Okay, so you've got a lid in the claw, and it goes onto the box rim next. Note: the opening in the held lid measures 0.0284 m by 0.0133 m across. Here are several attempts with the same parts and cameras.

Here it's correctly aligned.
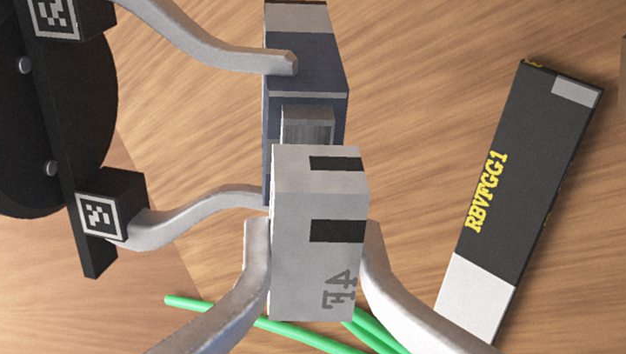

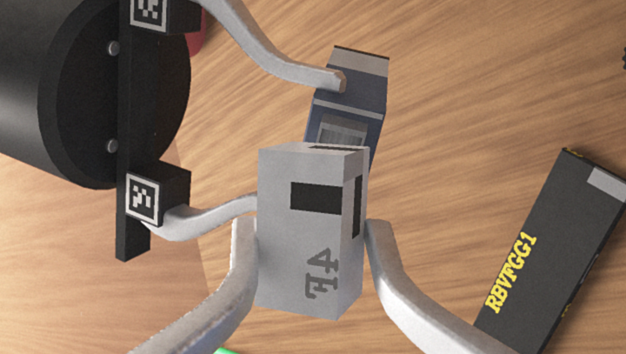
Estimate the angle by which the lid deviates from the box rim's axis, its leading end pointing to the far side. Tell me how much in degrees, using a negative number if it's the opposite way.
10.8
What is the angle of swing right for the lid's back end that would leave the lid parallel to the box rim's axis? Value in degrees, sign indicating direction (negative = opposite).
16.1
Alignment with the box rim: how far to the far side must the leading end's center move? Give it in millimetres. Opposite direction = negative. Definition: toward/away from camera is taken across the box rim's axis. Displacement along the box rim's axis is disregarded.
2.2
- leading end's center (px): (327, 216)
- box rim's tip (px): (331, 174)
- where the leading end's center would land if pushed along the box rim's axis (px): (338, 168)

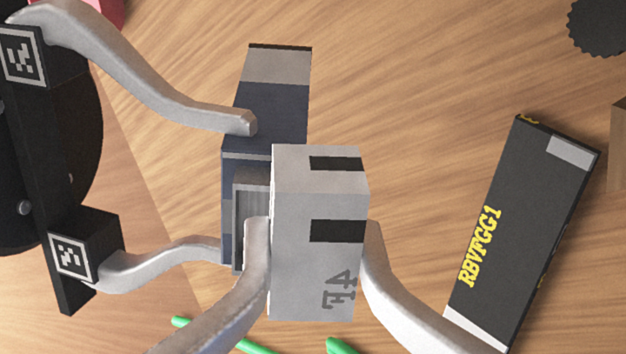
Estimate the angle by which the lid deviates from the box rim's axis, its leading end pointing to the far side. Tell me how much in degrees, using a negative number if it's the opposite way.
0.0
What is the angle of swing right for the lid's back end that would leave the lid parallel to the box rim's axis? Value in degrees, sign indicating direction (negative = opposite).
-5.0
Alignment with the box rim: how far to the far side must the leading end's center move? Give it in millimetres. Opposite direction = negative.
10.8
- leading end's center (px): (309, 208)
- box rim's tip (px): (257, 233)
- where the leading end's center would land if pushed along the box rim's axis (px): (310, 200)
